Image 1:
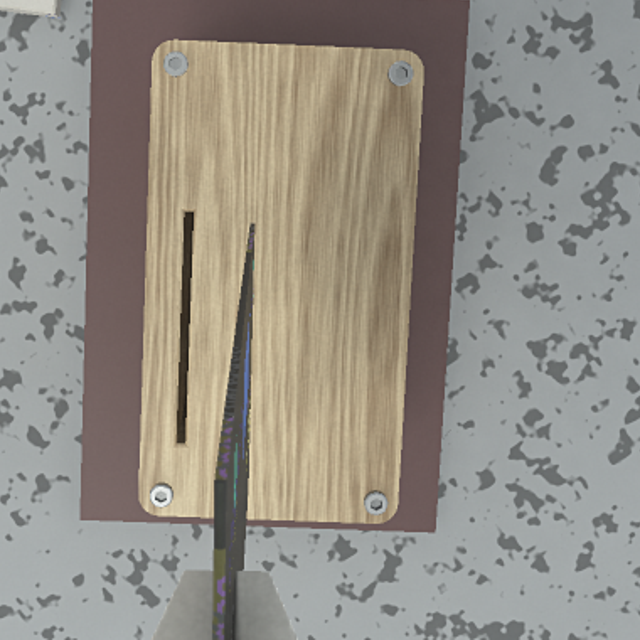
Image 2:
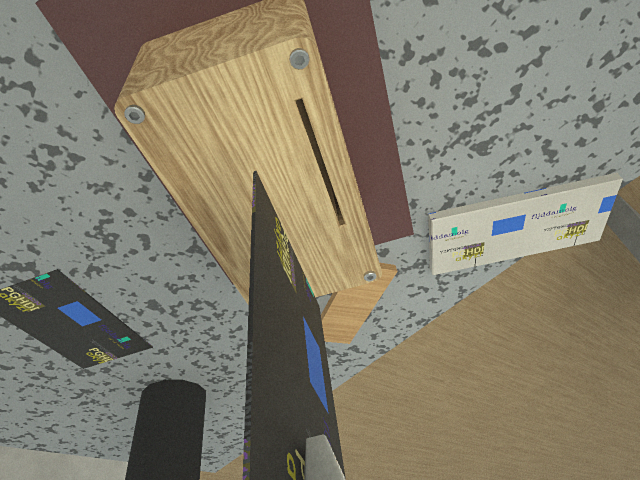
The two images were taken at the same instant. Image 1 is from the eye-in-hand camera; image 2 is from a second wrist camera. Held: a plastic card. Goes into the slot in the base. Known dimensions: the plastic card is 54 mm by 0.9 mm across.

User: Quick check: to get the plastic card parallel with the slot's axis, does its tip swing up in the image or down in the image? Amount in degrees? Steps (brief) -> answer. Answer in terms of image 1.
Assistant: Tip at (249, 358)
50 mm back along its center line: (237, 513)
If it were straight, that would be at (257, 456)
The difference has a component of 59.0 px down in the image
At about 7.6 px/mm, that's 59.0 / 7.6 = 7.8 mm
Its tail end leans asin(7.8 / 50) = 9° that way, so its tip points up in the image
Final answer: 9 deg down

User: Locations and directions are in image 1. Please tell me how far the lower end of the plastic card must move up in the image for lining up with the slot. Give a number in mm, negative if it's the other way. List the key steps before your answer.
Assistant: Tip at (249, 358), slot at (184, 329)
Gap along the axis ≈ 29.9 mm
Pushed straight in, it lands at (246, 327)
Its miss has a component of 2.1 px up in the image
Scale that way ≈ 4.22 px/mm
Offset = 2.1 / 4.22 = 0.5 mm
Final answer: -0.5

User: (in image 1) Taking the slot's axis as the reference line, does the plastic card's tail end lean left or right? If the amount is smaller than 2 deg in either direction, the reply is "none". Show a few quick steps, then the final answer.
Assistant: Tip at (249, 358)
50 mm back along its center line: (237, 513)
If it were straight, that would be at (257, 456)
The difference has a component of 19.9 px left
At about 7.84 px/mm, that's 19.9 / 7.84 = 2.5 mm
Its tail end leans asin(2.5 / 50) = 3° that way, so its tip points right
Final answer: left

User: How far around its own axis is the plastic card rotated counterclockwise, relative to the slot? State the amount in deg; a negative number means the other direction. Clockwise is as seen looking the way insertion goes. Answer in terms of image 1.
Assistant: 1

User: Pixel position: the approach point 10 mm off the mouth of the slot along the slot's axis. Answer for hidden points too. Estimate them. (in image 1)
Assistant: (181, 338)

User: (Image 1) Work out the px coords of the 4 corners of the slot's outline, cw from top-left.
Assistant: (184, 211), (193, 212), (185, 444), (175, 444)

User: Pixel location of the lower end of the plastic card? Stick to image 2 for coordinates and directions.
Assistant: (290, 246)

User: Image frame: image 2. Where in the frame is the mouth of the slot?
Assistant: (323, 171)

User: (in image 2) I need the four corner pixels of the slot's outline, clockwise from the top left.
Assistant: (295, 102), (302, 99), (345, 224), (339, 226)

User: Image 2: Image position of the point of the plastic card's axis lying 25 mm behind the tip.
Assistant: (295, 303)

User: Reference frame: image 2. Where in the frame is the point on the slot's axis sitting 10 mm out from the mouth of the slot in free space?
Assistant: (327, 189)

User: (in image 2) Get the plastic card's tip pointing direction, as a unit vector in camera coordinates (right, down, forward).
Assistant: [-0.11, -0.57, 0.81]

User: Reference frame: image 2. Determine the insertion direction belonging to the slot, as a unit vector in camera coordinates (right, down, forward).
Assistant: [-0.11, -0.70, 0.71]

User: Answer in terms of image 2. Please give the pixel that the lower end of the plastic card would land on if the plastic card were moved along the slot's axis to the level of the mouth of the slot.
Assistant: (284, 185)

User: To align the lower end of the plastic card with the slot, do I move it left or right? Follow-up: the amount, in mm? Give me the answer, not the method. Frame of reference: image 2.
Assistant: 14.0 mm right

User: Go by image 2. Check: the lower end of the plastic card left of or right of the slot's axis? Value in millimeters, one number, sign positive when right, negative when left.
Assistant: -14.0
